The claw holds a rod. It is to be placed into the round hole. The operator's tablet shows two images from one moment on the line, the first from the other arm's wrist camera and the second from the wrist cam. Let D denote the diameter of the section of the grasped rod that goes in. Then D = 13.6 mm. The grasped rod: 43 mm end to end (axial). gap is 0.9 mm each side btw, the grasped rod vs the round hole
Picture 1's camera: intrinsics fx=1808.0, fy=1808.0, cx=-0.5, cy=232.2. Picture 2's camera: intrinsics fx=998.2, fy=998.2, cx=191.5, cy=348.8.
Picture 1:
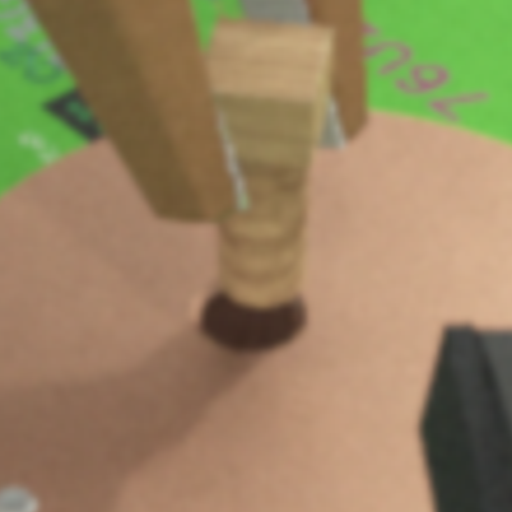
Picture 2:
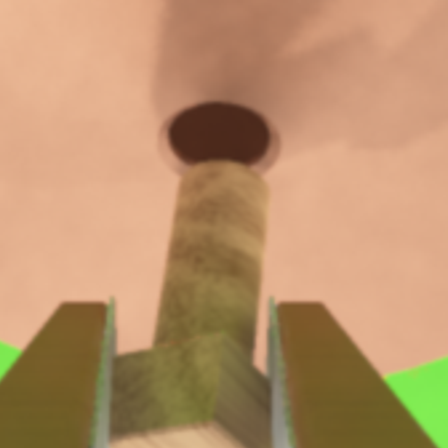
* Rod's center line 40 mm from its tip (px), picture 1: [264, 71]
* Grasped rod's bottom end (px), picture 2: [224, 192]
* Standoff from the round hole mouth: 7.9 mm
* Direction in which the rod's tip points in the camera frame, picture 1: [0.09, 0.72, 0.68]
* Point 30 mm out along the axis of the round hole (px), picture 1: [258, 163]
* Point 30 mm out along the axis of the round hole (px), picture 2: [209, 317]
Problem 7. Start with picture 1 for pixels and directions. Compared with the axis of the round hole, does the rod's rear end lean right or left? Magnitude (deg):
Left, 2 degrees
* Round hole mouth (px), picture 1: [248, 312]
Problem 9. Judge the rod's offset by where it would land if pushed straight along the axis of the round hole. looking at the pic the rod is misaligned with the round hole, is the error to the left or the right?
to the right
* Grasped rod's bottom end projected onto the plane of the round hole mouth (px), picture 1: [258, 311]
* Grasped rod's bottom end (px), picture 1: [261, 274]
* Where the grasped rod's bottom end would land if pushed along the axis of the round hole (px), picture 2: [226, 151]
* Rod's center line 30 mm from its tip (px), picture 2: [200, 372]
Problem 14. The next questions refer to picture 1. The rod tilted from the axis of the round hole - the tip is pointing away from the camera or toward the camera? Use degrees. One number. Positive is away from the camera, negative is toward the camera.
3
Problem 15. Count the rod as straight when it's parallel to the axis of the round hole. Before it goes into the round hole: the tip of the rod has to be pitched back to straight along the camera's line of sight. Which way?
Toward the lens
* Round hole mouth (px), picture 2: [218, 146]
